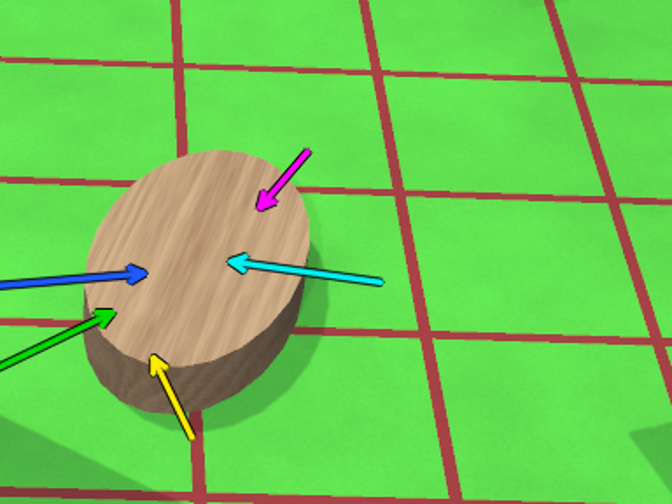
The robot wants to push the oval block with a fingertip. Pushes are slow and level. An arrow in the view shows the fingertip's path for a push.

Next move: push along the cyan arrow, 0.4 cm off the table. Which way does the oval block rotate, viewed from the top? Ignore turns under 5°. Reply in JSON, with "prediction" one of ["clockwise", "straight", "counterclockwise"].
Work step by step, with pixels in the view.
The push goes from [380, 282] to [230, 261].
In the view, it goes mostly left.
The center of mass is at [197, 274]. Projected to the push's height, it's at [196, 283].
The push's line passes above the center of mass.
Pushing left, above the center of mass, turns it counterclockwise.
Answer: {"prediction": "counterclockwise"}
